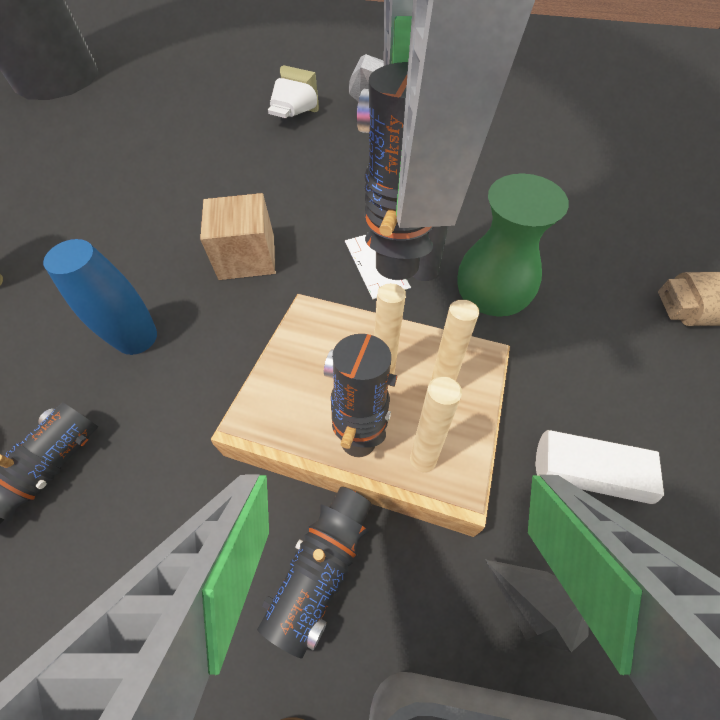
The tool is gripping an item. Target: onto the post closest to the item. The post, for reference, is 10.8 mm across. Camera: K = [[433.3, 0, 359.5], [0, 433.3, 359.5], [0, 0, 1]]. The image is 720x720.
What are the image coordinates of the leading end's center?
(397, 265)
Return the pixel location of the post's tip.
(391, 291)
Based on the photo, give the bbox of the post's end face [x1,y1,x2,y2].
[379, 283, 403, 299]
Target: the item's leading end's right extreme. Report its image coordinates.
(419, 266)
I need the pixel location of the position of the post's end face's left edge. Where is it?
(379, 290)
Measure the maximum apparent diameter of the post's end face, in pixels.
24 px
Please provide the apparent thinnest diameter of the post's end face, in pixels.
17 px
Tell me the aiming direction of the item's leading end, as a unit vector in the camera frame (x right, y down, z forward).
[0.02, 0.57, 0.82]
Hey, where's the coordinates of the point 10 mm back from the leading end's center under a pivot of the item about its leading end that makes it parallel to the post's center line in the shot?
(399, 240)
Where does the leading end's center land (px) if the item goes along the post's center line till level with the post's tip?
(393, 300)
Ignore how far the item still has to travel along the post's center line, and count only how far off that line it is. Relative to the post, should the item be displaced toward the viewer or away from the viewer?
Away from the viewer
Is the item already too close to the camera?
Yes
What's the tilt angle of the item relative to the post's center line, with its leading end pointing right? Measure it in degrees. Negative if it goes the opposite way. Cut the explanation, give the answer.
+2
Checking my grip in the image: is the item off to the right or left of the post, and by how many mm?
Right, 0.9 mm
